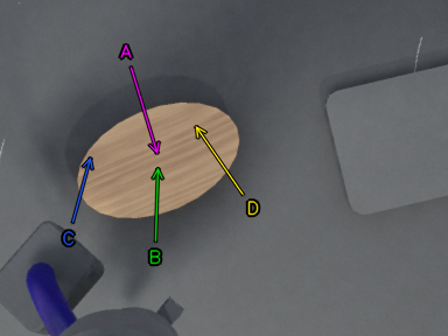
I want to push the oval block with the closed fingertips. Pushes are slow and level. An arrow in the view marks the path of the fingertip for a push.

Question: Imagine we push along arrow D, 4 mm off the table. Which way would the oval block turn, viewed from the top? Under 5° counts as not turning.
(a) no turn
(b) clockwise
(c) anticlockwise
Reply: c

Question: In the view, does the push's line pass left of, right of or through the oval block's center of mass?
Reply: Right of it

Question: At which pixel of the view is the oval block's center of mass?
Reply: (158, 160)

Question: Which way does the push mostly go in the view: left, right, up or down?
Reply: up

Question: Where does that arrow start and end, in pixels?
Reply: From (242, 194) to (196, 127)
